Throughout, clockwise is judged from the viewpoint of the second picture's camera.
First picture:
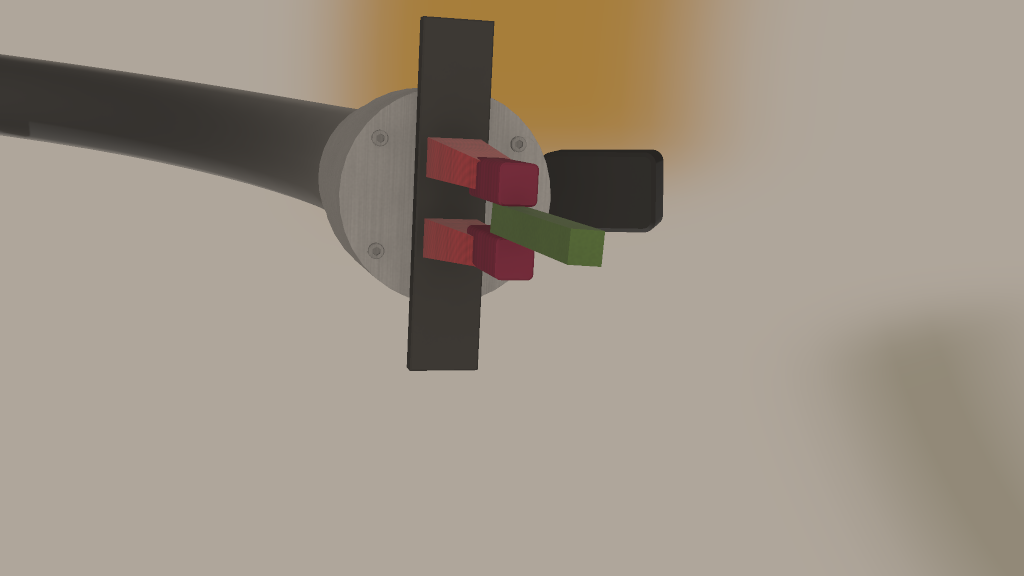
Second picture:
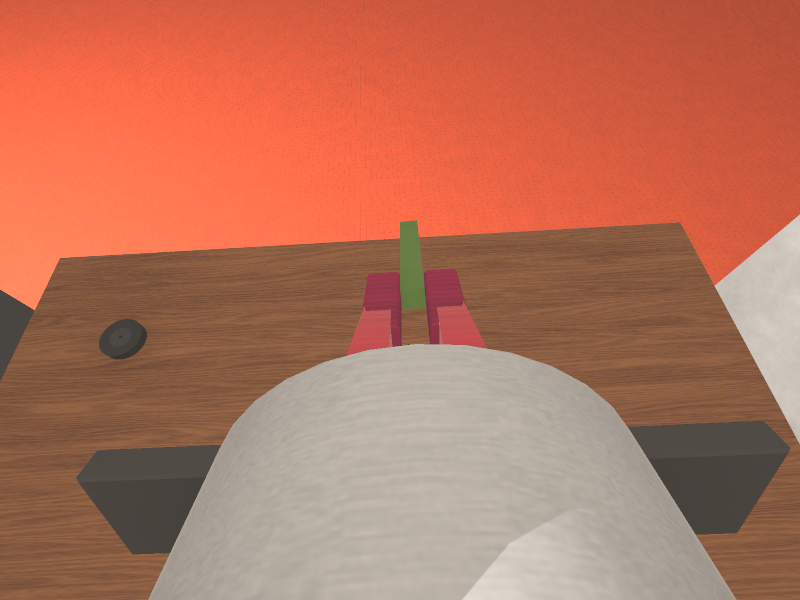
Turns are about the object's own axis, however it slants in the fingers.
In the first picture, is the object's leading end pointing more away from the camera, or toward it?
toward

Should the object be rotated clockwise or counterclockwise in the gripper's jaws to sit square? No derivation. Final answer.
clockwise
